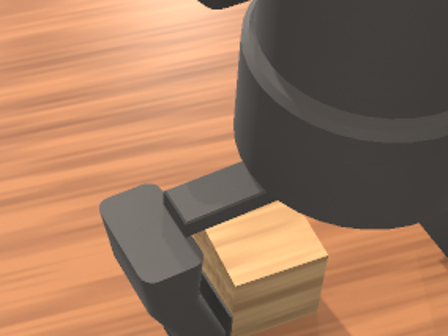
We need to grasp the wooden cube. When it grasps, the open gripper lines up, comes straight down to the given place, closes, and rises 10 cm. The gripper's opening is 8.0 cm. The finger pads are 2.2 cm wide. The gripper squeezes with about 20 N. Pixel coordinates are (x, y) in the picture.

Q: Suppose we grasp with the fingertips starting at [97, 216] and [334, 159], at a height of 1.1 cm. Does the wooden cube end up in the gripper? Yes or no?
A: No
